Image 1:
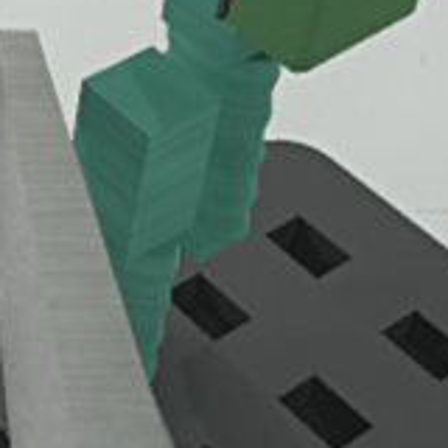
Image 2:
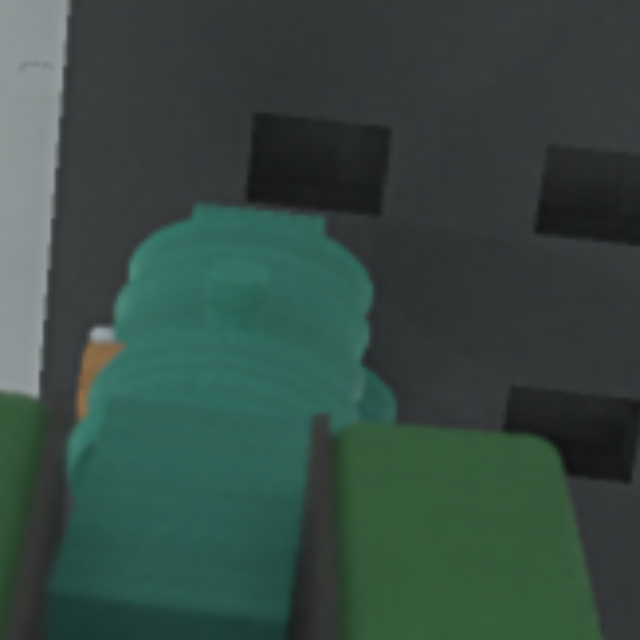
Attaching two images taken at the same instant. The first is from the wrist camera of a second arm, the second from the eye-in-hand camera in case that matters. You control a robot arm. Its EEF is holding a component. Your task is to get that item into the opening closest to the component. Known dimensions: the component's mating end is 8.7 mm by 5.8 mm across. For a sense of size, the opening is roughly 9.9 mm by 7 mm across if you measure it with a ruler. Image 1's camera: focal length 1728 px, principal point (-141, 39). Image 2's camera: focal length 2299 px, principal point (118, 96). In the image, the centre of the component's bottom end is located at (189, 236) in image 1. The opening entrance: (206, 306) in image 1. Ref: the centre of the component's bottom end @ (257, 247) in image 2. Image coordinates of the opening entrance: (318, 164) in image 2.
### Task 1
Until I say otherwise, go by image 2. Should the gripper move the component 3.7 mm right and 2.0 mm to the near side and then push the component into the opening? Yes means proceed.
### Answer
No. Tilt the component's tail end 2 deg right, pivoting on its tip. Then make that move, and push it straight in.
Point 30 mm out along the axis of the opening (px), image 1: (247, 141)
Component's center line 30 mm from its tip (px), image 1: (221, 54)
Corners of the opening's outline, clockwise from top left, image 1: (161, 294), (199, 271), (252, 319), (214, 342)
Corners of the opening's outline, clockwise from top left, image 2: (254, 112), (393, 127), (381, 217), (244, 201)
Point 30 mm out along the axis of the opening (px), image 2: (308, 346)
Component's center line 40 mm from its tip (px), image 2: (191, 551)
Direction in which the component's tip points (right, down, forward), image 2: [0.14, -0.33, 0.93]
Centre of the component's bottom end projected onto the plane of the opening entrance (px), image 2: (264, 185)
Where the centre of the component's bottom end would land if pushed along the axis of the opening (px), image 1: (176, 295)

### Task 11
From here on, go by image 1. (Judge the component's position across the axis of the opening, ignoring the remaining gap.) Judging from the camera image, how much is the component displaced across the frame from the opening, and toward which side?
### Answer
4.2 mm toward the left
